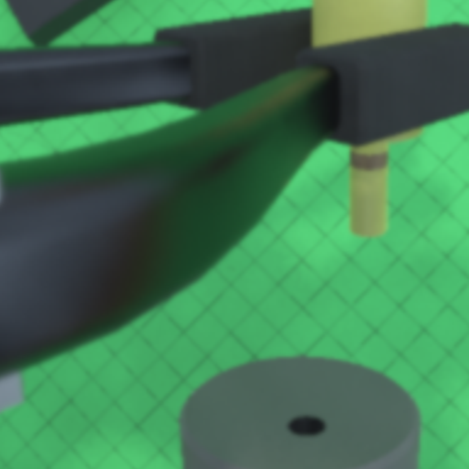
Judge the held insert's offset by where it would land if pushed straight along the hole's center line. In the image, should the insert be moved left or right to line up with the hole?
Left
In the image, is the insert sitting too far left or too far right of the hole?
Right
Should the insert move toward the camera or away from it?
toward
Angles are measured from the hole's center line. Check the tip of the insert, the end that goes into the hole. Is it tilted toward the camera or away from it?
Away from it
